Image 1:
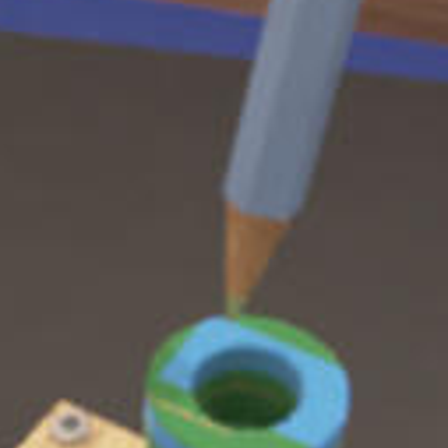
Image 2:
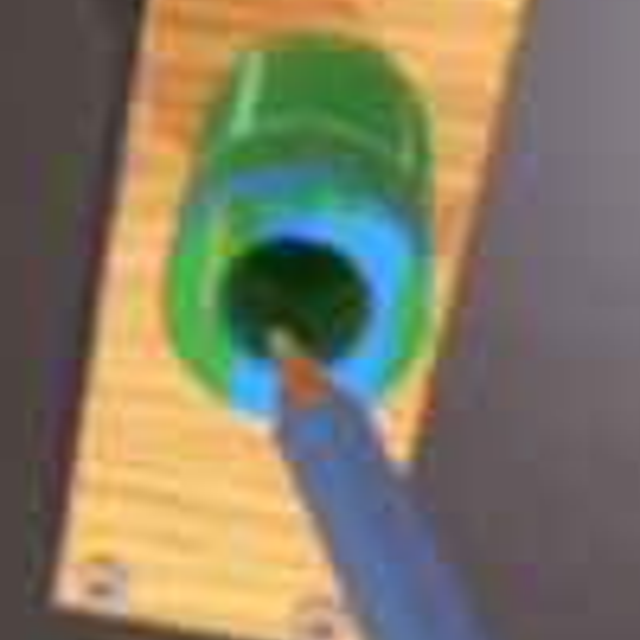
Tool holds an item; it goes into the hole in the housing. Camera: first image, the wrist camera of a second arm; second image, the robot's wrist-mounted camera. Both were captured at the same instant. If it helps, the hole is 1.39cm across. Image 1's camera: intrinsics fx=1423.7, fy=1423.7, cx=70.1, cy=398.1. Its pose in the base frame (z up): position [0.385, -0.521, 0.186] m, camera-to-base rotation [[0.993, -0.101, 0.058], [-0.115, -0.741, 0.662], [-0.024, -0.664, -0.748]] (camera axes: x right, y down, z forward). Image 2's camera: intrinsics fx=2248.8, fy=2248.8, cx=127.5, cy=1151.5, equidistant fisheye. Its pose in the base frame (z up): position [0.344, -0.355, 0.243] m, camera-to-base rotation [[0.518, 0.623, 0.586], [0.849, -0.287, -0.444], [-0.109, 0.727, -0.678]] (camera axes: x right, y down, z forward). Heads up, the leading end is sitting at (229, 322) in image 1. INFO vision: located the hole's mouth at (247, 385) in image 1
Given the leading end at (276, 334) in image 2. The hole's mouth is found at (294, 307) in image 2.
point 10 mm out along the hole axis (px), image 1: (253, 328)
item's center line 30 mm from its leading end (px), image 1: (293, 83)
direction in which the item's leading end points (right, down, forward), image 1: [-0.16, 0.81, 0.56]
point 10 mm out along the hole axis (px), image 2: (289, 355)
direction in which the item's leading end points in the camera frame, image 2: [-0.18, -0.77, 0.62]
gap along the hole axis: 11.1 mm
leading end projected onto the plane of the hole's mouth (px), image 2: (282, 281)
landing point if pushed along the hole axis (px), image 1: (224, 385)
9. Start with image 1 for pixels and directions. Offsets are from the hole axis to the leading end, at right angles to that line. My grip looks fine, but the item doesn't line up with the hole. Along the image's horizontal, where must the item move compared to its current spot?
To the right of it.
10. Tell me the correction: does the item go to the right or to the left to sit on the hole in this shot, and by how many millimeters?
To the right, 2.8 millimeters
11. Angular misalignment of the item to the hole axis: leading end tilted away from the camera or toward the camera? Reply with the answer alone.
toward
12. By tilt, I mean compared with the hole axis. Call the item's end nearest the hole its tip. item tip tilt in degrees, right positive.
-9
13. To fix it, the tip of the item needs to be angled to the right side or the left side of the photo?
It needs to be angled to the right side.
